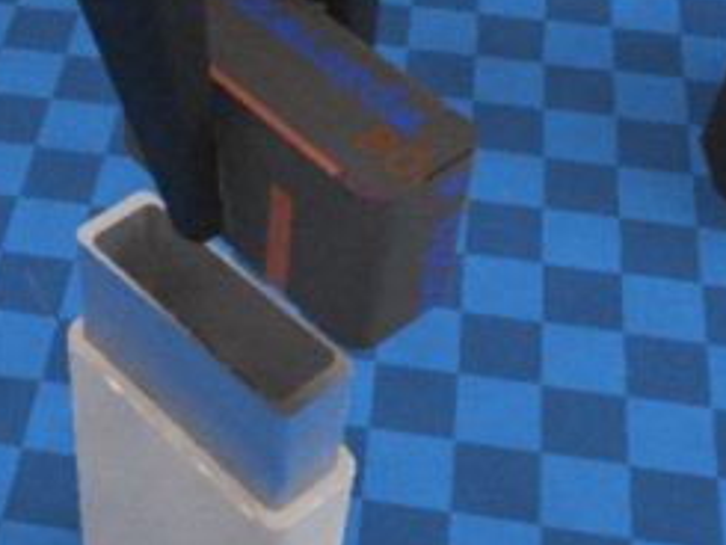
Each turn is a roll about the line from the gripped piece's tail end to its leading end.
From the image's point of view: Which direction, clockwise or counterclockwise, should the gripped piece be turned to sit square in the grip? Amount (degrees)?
counterclockwise, 3 degrees

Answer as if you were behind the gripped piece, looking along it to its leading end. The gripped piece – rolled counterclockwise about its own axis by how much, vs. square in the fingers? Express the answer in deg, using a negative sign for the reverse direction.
-3

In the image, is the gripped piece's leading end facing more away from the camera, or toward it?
away

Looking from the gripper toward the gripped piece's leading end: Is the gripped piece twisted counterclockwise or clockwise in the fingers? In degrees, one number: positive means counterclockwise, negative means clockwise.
-3
